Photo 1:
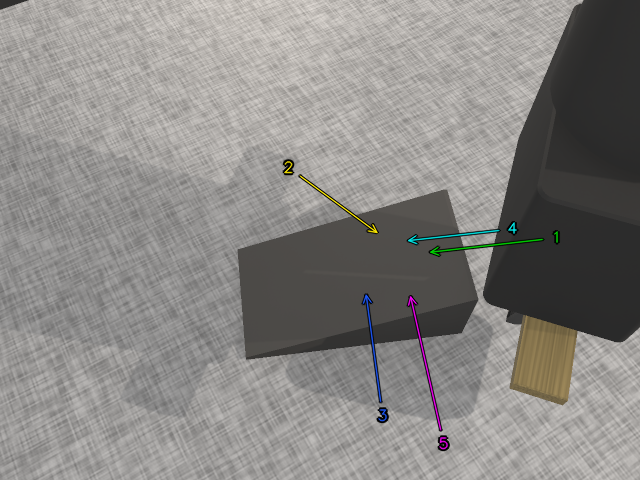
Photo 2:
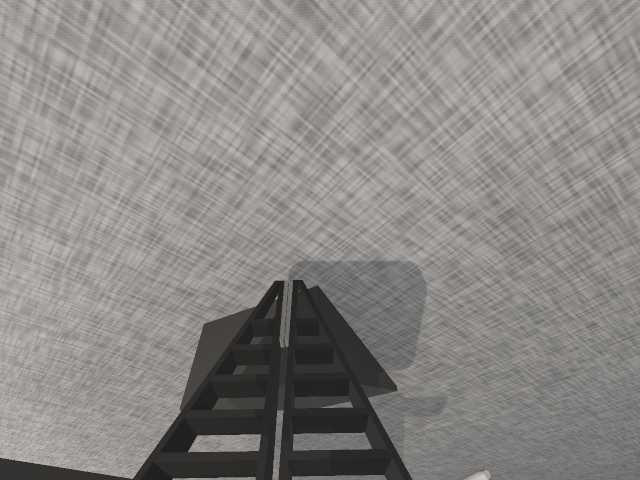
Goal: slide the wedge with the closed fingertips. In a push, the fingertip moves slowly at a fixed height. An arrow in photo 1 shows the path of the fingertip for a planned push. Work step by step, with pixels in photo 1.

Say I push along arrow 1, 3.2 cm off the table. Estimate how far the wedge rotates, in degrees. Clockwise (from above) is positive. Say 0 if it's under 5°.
Center of mass: (377, 276)
Path: (542, 239) to (430, 252)
The line of the push goes through the center of mass.
That leaves almost no lever to turn it.
Answer: 0
